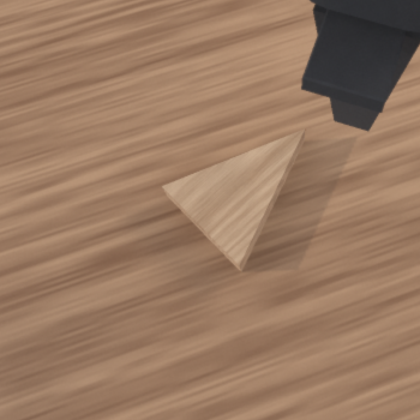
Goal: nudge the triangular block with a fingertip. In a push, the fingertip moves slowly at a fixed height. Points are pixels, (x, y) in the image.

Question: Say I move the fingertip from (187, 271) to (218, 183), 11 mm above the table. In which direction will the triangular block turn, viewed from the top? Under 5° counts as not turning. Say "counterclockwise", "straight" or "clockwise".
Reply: clockwise
